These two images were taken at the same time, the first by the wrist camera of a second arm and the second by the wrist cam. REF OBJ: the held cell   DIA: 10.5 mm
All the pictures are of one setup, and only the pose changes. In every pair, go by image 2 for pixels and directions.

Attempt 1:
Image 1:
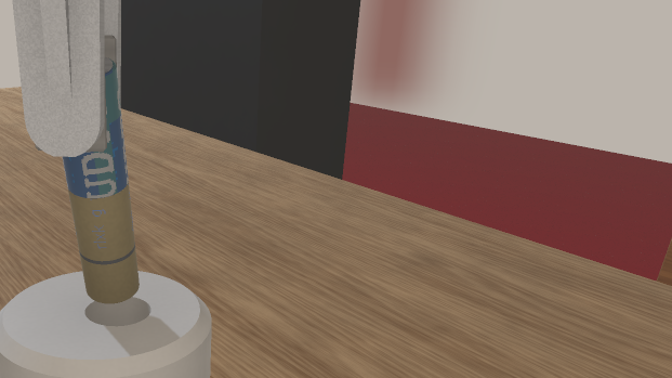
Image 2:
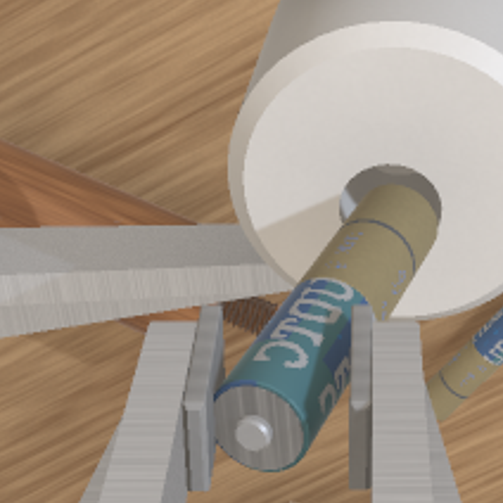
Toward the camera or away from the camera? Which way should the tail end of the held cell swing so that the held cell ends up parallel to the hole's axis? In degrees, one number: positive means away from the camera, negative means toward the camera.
1
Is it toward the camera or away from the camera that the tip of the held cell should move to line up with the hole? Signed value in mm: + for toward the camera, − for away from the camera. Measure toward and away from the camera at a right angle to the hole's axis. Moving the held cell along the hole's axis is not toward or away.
-1.1
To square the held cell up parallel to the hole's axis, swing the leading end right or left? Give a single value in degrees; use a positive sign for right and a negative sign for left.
-15
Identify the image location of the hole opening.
(390, 209)
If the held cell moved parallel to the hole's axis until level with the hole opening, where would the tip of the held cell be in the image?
(400, 203)
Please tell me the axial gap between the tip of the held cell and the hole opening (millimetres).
4.4 mm

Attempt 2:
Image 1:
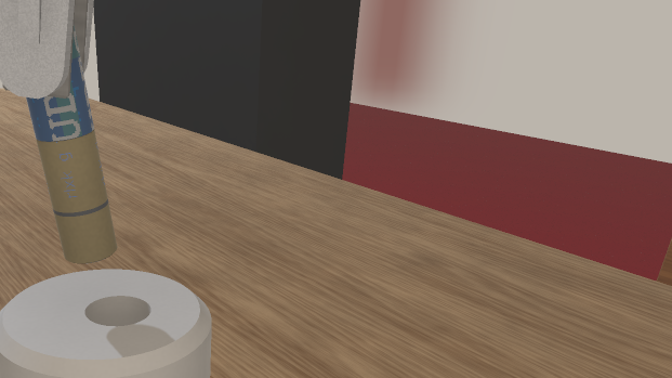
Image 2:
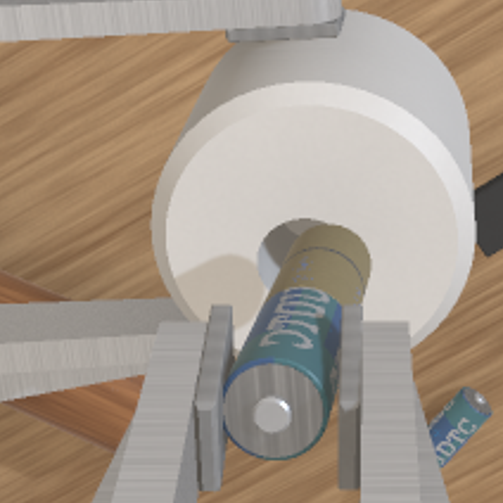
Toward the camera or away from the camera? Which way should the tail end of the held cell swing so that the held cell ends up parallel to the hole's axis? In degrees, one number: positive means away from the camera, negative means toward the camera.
7
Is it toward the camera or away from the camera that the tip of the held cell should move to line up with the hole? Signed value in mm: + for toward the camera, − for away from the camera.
-5.8
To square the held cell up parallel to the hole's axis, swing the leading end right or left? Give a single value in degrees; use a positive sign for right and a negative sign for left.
-4
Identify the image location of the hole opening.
(305, 263)
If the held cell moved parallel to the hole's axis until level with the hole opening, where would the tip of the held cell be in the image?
(335, 228)
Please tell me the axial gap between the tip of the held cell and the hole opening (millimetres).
10.6 mm
